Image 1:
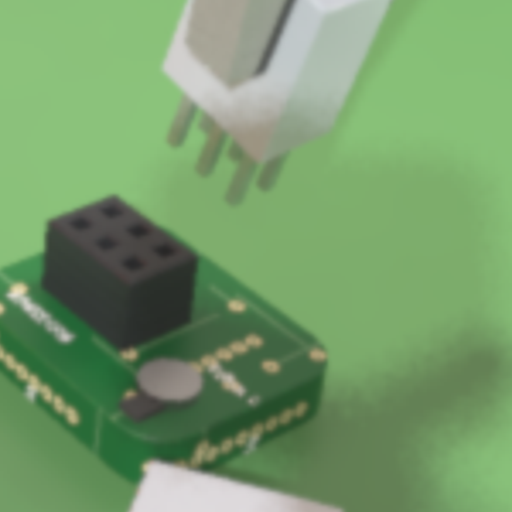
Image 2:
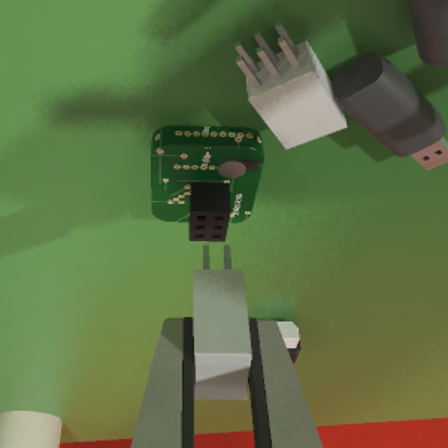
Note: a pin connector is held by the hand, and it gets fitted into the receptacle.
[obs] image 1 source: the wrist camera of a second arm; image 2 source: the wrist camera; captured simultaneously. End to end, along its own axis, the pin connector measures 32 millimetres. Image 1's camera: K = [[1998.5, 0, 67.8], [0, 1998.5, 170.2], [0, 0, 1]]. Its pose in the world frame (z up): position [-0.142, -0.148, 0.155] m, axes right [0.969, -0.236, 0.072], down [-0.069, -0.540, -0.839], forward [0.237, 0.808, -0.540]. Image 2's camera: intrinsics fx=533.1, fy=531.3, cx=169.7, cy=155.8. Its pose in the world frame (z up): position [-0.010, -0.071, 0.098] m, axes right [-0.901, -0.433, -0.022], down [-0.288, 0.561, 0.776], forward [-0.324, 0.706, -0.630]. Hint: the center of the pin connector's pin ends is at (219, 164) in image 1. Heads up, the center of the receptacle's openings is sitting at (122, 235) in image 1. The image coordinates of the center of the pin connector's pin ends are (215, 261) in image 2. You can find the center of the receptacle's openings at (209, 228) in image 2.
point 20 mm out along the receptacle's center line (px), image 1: (137, 96)
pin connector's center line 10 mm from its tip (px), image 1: (245, 101)
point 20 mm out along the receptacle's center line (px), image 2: (210, 291)
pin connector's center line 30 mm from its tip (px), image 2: (221, 370)
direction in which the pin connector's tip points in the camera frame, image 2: [0.03, -0.59, 0.81]
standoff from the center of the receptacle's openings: 18.7 mm
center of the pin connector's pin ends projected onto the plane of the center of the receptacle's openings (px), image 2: (213, 199)
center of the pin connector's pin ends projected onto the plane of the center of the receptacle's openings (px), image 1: (201, 296)
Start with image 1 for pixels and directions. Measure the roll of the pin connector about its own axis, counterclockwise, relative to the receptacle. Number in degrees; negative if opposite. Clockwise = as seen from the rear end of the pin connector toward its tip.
3
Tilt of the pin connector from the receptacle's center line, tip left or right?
left
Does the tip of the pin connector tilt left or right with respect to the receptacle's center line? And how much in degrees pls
left, 11°
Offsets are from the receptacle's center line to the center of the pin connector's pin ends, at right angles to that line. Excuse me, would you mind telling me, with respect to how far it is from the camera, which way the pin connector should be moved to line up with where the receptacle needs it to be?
Farther from the camera
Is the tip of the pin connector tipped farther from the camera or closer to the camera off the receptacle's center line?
farther
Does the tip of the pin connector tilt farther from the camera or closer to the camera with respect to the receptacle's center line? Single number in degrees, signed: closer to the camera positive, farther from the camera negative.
-10
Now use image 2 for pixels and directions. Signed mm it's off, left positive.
-1.6 mm
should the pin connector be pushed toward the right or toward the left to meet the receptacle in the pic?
toward the left
